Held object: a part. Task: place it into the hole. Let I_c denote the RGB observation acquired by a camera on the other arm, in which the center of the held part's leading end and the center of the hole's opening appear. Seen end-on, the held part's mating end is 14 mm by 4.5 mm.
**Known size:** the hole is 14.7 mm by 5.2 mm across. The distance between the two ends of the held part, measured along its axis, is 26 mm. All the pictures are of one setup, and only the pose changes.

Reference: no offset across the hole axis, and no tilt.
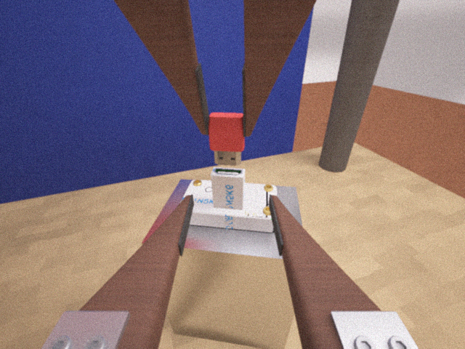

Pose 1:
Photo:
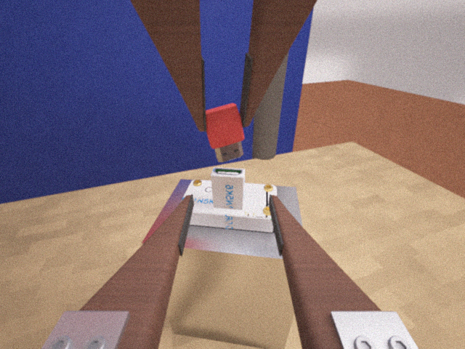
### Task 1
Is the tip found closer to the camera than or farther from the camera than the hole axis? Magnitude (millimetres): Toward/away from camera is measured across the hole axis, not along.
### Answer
closer, 0.3 mm
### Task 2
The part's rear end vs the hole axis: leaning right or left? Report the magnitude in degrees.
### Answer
left, 10°
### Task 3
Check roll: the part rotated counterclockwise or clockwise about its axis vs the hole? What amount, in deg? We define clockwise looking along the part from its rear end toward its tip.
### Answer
counterclockwise, 24°
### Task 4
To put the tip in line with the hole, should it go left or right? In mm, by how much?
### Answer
left, 1.7 mm
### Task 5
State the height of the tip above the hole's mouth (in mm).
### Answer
8.7 mm

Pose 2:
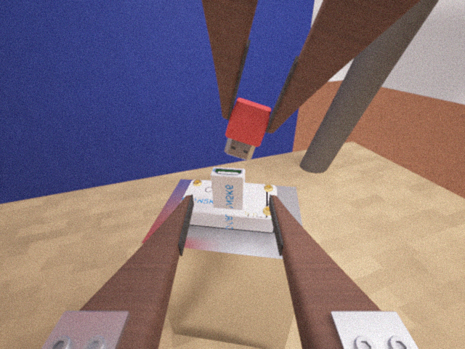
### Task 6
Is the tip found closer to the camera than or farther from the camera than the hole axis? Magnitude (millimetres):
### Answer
closer, 4.0 mm
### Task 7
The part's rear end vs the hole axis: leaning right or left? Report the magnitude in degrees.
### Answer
right, 16°
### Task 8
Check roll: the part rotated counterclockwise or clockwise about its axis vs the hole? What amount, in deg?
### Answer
0°
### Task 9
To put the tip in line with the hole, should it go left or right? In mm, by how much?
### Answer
left, 5.1 mm
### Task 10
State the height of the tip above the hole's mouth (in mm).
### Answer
12.2 mm

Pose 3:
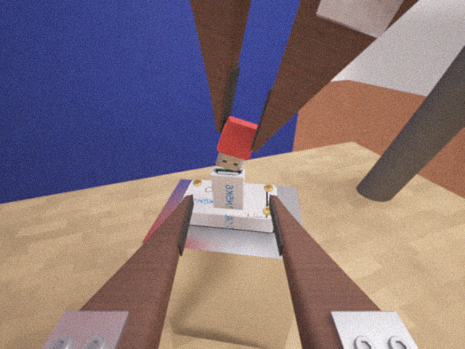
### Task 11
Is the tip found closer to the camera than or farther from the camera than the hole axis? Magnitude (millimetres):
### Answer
farther, 0.1 mm
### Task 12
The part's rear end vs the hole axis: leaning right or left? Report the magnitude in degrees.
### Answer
right, 19°
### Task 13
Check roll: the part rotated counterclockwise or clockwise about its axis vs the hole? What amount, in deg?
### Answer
counterclockwise, 10°
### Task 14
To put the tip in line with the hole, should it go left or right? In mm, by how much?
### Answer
right, 0.1 mm
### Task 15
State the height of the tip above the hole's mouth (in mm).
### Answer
3.0 mm

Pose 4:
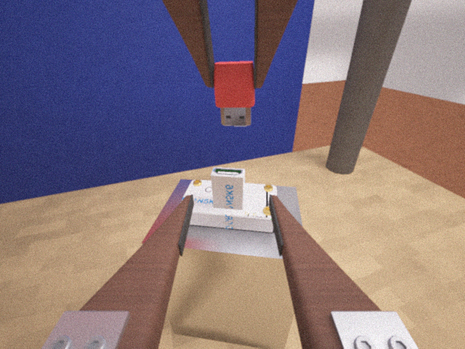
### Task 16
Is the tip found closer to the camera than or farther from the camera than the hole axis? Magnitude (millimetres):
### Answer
closer, 1.4 mm
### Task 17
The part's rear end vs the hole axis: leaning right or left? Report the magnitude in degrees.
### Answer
left, 2°
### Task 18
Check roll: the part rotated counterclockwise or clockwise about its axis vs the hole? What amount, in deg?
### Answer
clockwise, 1°
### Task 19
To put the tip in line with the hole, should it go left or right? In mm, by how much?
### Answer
left, 4.6 mm
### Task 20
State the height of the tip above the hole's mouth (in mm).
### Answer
27.4 mm

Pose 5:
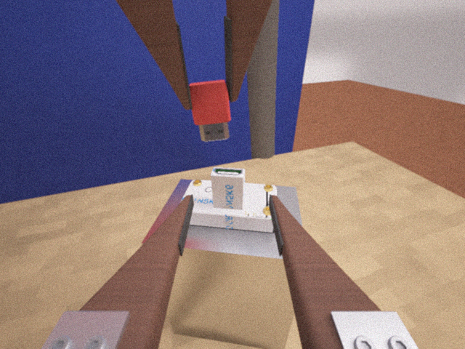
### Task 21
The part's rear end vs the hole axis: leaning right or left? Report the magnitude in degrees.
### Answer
left, 5°
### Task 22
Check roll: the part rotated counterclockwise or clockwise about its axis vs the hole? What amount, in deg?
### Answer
counterclockwise, 10°
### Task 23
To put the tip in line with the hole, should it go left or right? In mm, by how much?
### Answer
right, 5.8 mm
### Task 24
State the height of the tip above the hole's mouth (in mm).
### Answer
19.7 mm

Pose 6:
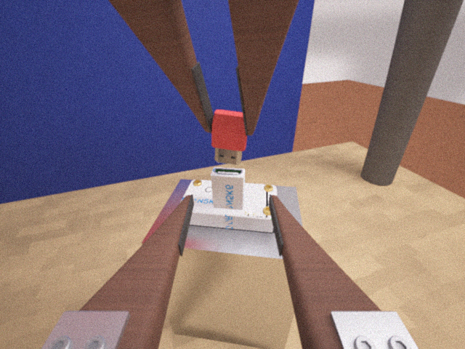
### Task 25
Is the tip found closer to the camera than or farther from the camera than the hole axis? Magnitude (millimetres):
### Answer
farther, 0.3 mm
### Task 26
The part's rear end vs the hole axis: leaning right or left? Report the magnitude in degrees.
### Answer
right, 6°
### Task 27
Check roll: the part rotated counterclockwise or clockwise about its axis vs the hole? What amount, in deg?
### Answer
clockwise, 1°
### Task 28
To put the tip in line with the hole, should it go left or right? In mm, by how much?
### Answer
right, 0.1 mm
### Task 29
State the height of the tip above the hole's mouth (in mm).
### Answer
6.1 mm
